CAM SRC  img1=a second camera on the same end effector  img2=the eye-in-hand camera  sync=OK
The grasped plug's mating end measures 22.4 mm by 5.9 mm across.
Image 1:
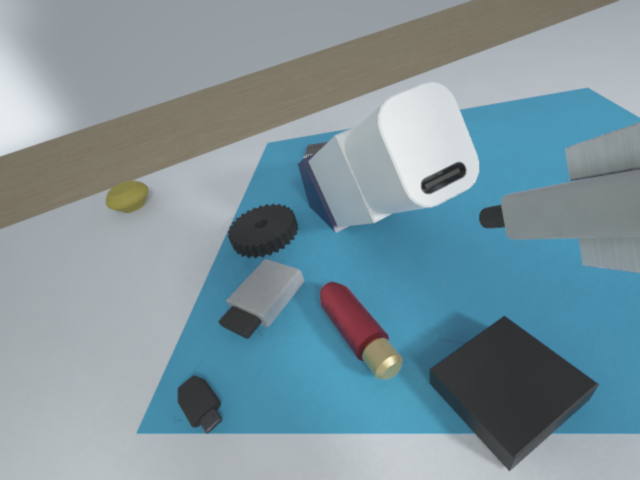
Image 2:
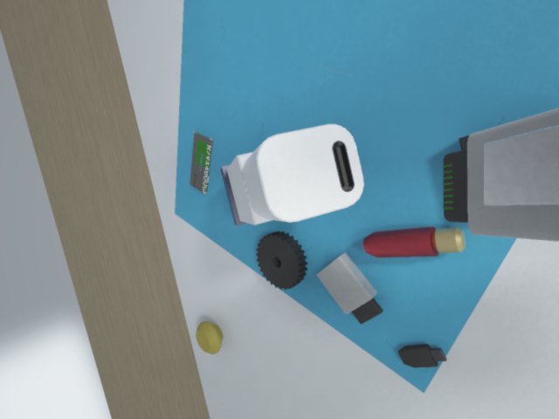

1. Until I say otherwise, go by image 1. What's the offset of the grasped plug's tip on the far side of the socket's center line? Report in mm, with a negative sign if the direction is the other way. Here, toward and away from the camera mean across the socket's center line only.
-12.3
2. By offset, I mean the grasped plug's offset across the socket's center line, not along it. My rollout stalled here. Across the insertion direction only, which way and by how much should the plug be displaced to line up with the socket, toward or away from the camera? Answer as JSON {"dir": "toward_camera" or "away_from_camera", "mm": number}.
{"dir": "away_from_camera", "mm": 12.3}
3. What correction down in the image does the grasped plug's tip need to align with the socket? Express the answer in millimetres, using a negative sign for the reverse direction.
-15.8
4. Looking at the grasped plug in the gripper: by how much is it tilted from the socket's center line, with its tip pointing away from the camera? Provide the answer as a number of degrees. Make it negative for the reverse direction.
-0.6
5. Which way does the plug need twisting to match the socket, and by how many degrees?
Counterclockwise, 14.4°
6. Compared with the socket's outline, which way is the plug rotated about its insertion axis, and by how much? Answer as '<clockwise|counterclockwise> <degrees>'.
clockwise 14.4
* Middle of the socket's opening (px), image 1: (443, 177)
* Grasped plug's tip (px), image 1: (510, 212)
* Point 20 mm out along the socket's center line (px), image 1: (478, 167)
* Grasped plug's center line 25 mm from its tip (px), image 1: (607, 201)
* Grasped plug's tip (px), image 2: (450, 187)
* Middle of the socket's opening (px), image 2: (343, 166)
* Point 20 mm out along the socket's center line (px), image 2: (368, 159)
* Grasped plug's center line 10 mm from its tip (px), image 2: (477, 184)
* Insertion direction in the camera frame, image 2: [-0.27, 0.00, 0.96]
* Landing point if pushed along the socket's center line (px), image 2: (374, 194)
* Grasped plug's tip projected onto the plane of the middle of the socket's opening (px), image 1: (424, 221)
